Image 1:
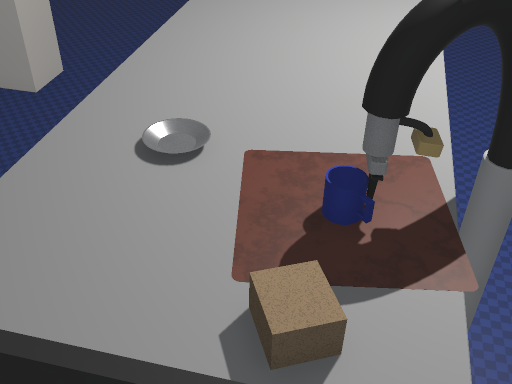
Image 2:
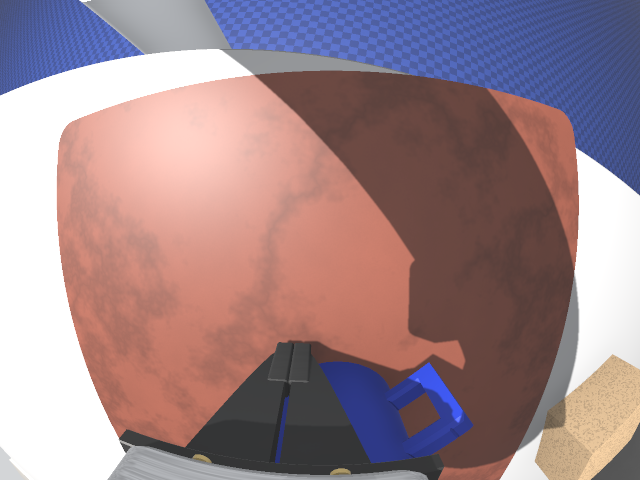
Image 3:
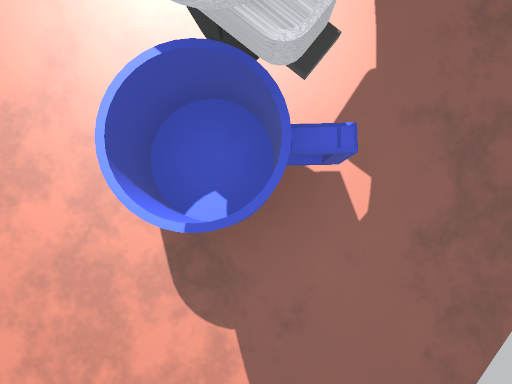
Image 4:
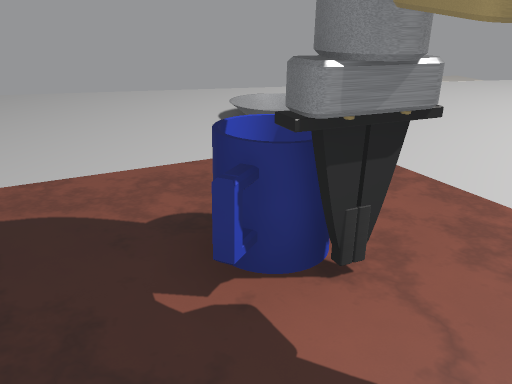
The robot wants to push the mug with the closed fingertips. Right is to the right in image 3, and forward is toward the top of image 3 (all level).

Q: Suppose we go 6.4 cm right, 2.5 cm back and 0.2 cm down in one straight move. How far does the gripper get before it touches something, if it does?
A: All the way
